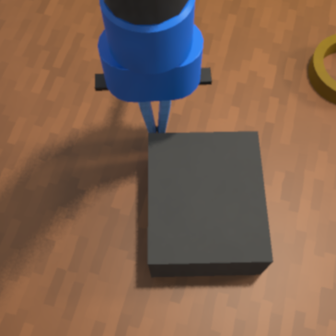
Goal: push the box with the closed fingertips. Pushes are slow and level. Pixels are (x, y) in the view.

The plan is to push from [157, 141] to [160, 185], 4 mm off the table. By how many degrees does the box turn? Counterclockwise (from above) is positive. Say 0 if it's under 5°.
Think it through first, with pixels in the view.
In the view, it goes mostly down.
The center of mass is at [204, 204]. Projected to the push's height, it's at [203, 212].
The push's line passes left of the center of mass.
Pushing down, left of the center of mass, turns it counterclockwise.
Answer: 15
